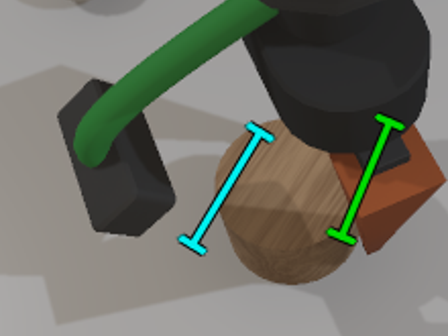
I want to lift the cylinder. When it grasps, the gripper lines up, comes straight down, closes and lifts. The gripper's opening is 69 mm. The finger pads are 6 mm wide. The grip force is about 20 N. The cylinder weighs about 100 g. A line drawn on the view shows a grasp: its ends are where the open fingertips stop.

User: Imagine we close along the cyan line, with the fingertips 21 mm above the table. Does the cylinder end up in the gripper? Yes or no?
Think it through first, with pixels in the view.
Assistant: Open fingertips: [192, 244] and [260, 132]
Way in: clear.
The fingers overlap it by 25 mm from their tips.
They meet a corner or a slope.
That's too steep for friction to hold.
Answer: No
